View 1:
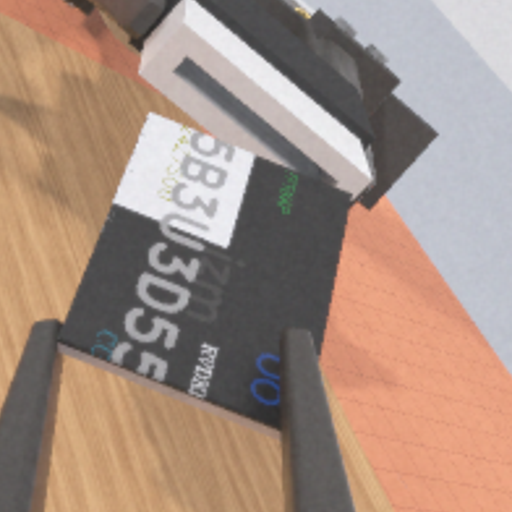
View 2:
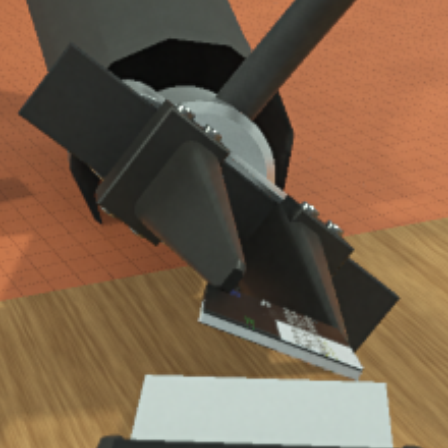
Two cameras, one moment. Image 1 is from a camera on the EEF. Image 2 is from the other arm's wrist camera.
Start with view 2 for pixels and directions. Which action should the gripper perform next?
Swing the held SD card's back end 3° to the right and 25° toward the viewer, pivoting on its leading end. Roll it 21° clockwise, as seen from its back end. Move the held SD card 2 mm to the left. Then guide it straight in.
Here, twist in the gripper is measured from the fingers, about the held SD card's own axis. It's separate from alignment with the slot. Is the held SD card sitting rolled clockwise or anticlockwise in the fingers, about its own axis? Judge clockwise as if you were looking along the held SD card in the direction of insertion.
Clockwise
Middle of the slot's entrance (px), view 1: [256, 127]
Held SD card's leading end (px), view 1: [248, 157]
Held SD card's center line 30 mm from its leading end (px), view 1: [182, 376]
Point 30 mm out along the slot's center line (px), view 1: [267, 233]
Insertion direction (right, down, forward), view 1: [0.02, -0.29, 0.96]
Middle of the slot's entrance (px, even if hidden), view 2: [264, 404]
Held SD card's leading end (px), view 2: [281, 345]
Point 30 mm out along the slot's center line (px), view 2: [272, 281]
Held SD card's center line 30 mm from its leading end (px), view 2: [271, 311]
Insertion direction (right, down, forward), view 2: [-0.05, 0.51, -0.86]
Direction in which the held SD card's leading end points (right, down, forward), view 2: [0.03, 0.10, -0.99]
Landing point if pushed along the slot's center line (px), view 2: [279, 405]
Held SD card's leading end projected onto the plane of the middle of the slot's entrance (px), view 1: [245, 118]
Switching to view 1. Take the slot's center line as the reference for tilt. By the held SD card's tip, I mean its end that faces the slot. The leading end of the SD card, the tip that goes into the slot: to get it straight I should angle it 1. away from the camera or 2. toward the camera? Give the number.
1
